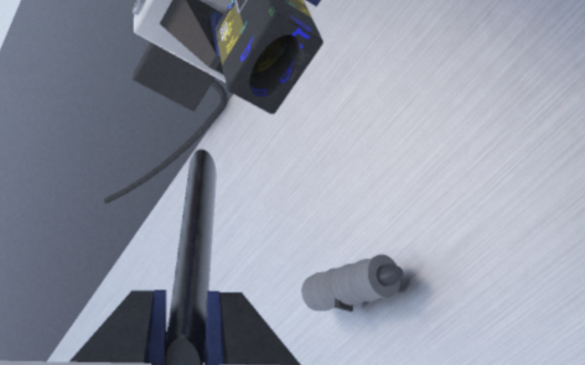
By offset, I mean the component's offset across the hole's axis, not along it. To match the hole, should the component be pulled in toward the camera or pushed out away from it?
Pulled in
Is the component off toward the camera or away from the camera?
away from the camera
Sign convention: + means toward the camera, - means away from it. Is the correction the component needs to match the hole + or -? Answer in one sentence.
The correction is +.
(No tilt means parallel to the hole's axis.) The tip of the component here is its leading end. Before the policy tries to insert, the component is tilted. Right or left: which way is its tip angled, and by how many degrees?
Right, 5 degrees
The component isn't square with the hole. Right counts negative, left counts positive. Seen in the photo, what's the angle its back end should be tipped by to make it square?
-5°
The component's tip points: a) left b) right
b
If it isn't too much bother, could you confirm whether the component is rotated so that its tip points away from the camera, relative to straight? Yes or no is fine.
Yes
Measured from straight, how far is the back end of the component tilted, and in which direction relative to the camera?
4°, toward the camera
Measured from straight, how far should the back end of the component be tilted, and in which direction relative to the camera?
4°, away from the camera
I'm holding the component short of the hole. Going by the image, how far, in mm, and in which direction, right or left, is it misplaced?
18.0 mm, left
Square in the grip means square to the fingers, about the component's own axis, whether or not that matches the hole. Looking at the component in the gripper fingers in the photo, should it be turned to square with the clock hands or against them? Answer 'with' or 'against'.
with
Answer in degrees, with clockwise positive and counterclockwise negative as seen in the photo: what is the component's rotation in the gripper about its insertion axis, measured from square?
-4°
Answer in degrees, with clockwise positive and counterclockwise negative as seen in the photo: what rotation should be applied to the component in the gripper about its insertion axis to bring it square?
+4°
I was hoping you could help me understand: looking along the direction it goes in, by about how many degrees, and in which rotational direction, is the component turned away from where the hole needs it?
34° counterclockwise
